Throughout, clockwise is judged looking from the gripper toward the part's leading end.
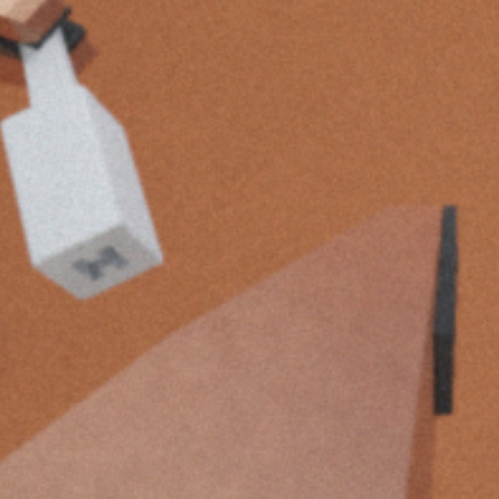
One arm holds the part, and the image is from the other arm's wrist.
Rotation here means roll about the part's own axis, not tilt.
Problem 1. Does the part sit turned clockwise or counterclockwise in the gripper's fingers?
clockwise

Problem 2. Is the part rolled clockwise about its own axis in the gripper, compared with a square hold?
yes
